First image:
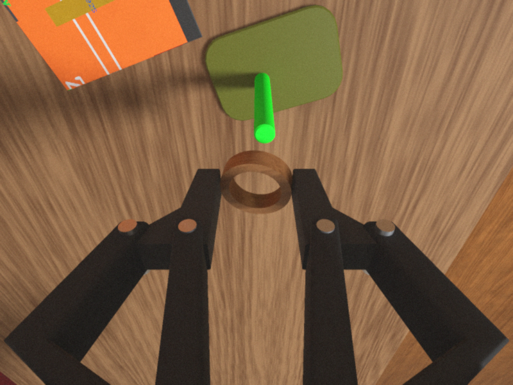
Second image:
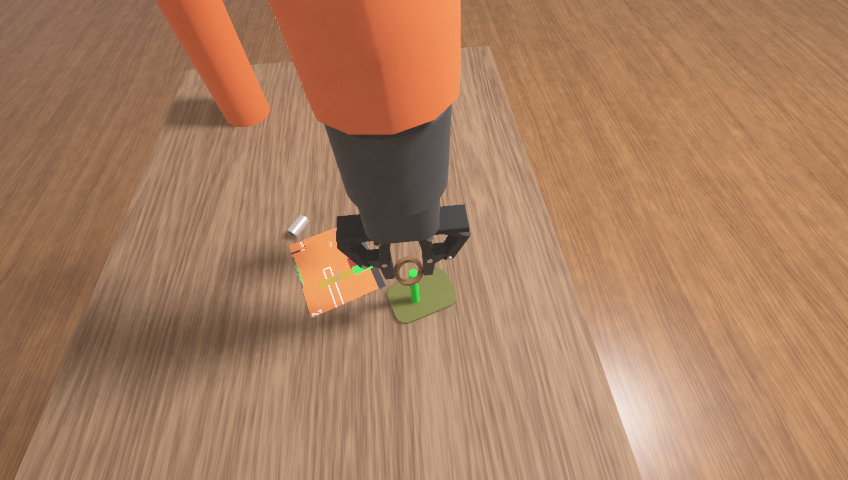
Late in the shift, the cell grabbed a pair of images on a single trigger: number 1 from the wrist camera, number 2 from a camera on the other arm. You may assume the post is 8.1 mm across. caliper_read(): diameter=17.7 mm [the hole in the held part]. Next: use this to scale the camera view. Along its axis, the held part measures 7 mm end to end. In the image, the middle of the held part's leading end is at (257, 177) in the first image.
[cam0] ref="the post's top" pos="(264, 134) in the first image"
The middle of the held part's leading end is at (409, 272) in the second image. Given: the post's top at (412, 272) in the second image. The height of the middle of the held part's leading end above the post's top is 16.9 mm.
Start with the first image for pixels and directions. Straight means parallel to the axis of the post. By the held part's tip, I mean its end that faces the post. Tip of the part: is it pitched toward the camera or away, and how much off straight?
Toward, 8°
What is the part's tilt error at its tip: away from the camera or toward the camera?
The tip is off by 8° toward the camera.
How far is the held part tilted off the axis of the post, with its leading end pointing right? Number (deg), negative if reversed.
8
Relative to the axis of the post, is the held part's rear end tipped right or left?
left
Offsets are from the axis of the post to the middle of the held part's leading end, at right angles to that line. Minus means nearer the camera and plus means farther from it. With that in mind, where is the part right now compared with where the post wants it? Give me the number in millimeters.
+7.5 mm
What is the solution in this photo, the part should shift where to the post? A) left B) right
B
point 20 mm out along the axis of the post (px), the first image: (265, 163)
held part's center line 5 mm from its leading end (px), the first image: (255, 187)
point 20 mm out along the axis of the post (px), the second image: (411, 262)
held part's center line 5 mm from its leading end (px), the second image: (408, 270)
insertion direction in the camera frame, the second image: [0.02, 0.53, 0.85]
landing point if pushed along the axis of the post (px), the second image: (410, 280)
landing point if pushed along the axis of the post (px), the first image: (257, 152)
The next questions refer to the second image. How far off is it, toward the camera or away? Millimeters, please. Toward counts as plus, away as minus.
+7.5 mm
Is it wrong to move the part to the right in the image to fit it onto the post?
No
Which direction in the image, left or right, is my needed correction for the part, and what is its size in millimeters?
Right, 2.8 mm
